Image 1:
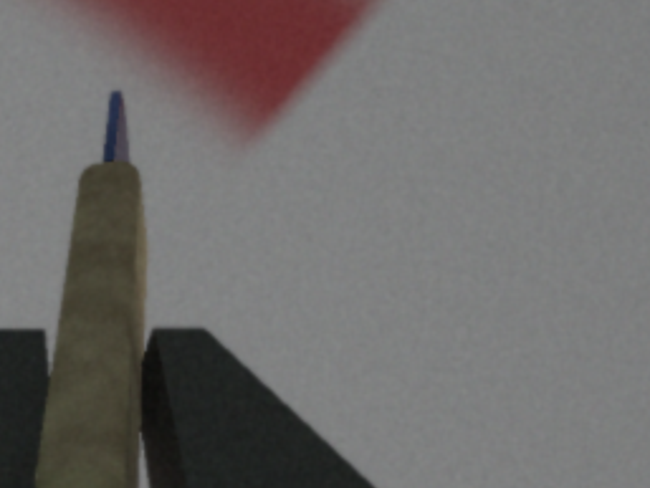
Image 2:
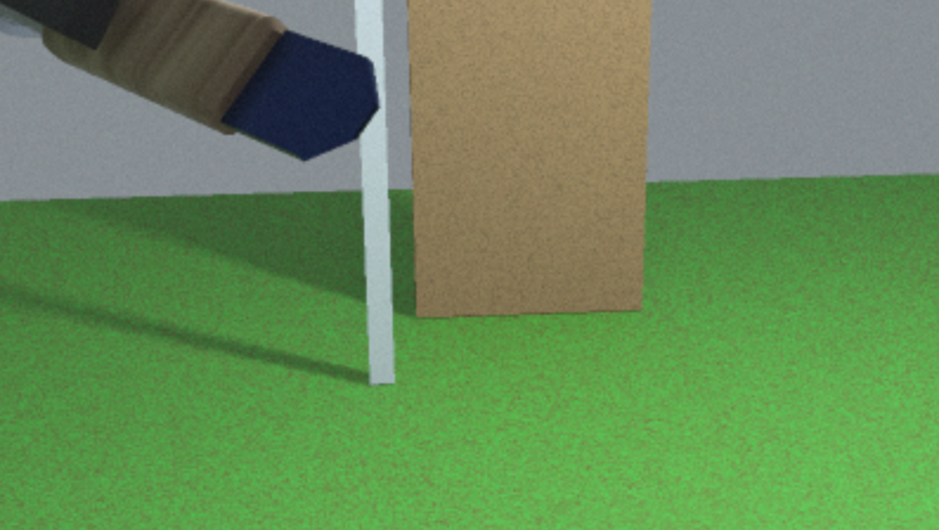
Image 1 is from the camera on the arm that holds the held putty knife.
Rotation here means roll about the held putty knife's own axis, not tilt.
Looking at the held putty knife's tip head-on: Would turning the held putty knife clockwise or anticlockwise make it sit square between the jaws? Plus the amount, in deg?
15° anticlockwise
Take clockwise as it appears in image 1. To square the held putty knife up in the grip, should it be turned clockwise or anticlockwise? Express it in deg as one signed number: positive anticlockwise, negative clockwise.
-15
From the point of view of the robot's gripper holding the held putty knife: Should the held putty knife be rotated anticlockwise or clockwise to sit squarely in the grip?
Clockwise
